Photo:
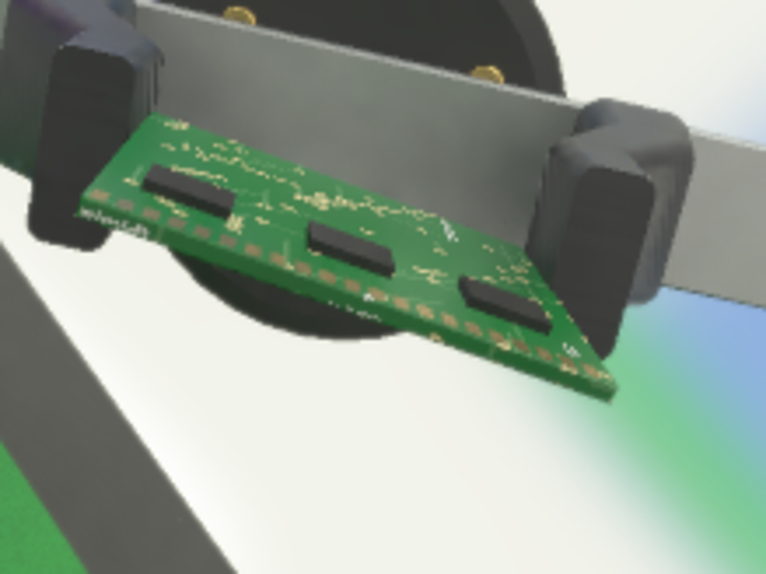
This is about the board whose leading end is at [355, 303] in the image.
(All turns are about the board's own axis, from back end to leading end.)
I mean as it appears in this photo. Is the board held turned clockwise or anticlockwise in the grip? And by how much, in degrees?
Clockwise, 8°
